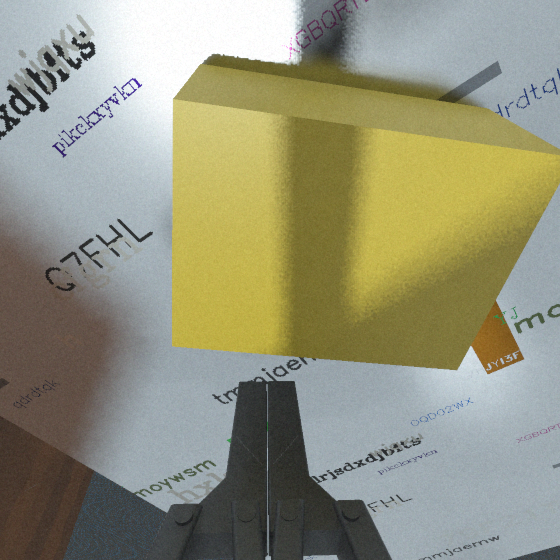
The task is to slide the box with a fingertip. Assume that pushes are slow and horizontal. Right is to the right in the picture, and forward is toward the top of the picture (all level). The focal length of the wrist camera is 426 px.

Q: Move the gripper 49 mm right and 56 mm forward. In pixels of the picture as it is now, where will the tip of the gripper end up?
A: (448, 248)

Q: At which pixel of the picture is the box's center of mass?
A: (334, 223)

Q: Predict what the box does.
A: It slides, and turns counterclockwise by about 35° (seen from above).
